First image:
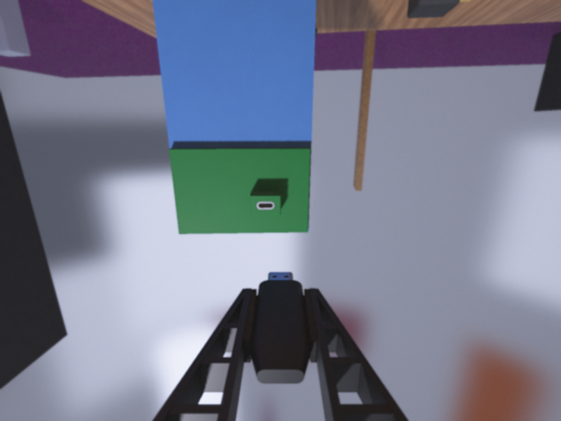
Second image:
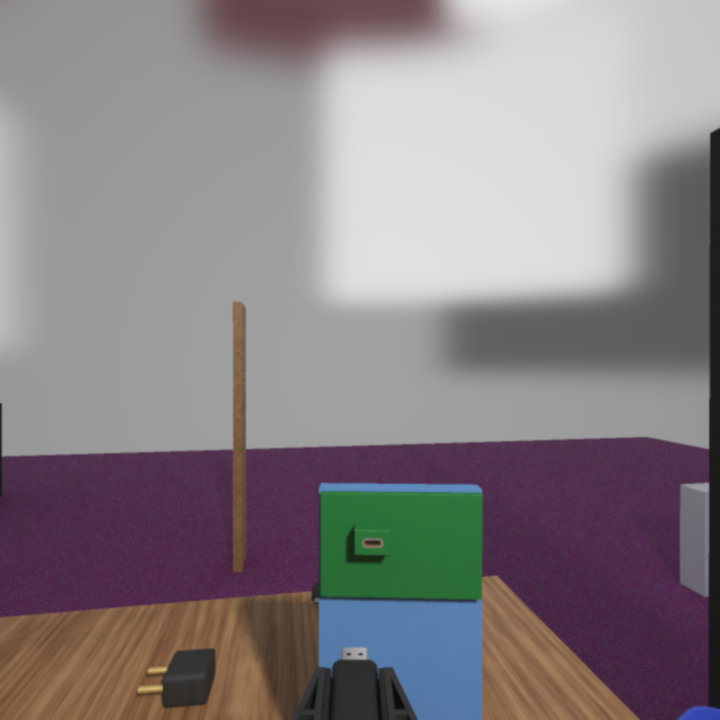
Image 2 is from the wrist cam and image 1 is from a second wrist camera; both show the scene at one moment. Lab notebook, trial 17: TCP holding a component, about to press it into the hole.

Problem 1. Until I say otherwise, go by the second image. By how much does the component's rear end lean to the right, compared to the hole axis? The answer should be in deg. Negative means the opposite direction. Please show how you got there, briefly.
Leading end at (354, 651)
20 mm back along its center line: (354, 702)
If it were straight, that would be at (351, 703)
The difference has a component of 2.8 px to the right
At about 3.81 px/mm, that's 2.8 / 3.81 = 0.7 mm
Its rear end leans asin(0.7 / 20) = 2° that way, so its leading end points to the left
So: 2
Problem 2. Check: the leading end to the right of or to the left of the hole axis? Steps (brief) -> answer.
Leading end at (354, 651), hole at (372, 543)
Gap along the axis ≈ 80.4 mm
Pushed straight in, it lands at (360, 542)
Its miss has a component of 12.0 px to the left
Scale that way ≈ 1.99 px/mm
Offset = 12.0 / 1.99 = 6.0 mm
So: left
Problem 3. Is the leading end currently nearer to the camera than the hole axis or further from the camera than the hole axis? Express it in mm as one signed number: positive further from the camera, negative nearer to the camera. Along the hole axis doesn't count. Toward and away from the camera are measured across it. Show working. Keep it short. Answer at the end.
The second image: leading end at (354, 651), hole at (372, 543)
The first image: leading end at (280, 274), hole at (265, 205)
Let g be the gap along the axis, d the offset away from the second image's camera, and s the offset to the right in the second image
s ≈ -6.0 mm
In the second image it looks 31.0 mm out along the axis: 0.39 g + 0.92 d + 0.03 s = 31.0
In the first image it looks 22.4 mm out along the axis: 0.28 g - 0.96 d + 0.04 s = 22.4
Solving: g = 80.3 mm, d = -0.2 mm
So: -0.2
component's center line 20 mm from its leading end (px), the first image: (280, 314)
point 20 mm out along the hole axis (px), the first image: (265, 216)
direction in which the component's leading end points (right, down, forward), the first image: [0.00, -0.30, 0.95]
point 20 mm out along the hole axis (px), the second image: (372, 561)
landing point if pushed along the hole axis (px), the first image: (275, 206)
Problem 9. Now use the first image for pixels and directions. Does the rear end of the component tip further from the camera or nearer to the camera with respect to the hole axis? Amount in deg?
0 deg
